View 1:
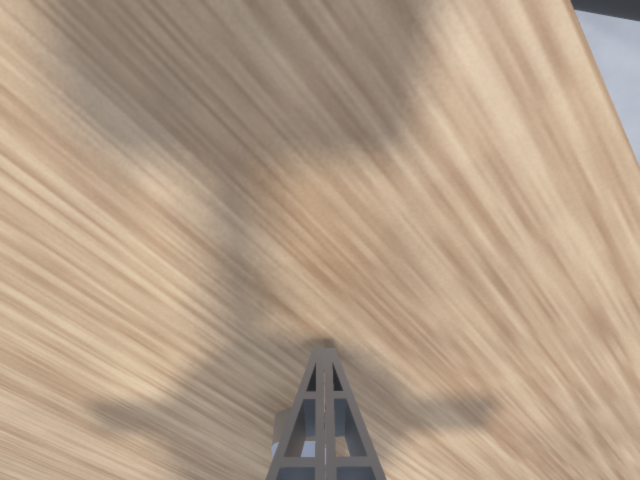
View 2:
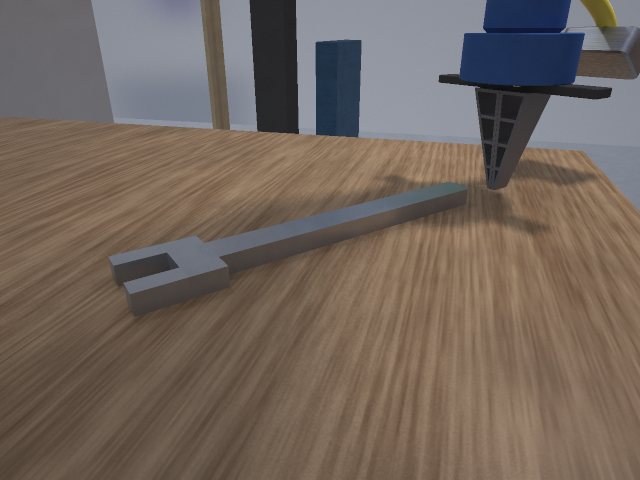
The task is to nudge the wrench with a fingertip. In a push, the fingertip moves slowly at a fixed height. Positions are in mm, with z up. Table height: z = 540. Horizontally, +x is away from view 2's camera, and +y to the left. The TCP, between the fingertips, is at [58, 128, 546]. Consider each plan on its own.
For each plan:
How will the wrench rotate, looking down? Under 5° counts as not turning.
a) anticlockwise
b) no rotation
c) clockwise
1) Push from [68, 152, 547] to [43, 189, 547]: b
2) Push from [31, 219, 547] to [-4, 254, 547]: b
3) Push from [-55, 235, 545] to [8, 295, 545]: a
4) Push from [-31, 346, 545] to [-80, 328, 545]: a
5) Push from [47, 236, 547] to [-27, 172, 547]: c
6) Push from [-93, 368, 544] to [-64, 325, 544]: b
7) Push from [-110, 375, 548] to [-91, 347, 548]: b
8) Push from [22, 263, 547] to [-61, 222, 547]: c
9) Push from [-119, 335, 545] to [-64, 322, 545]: c
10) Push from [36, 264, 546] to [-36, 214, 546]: c
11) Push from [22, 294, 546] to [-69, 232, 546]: c
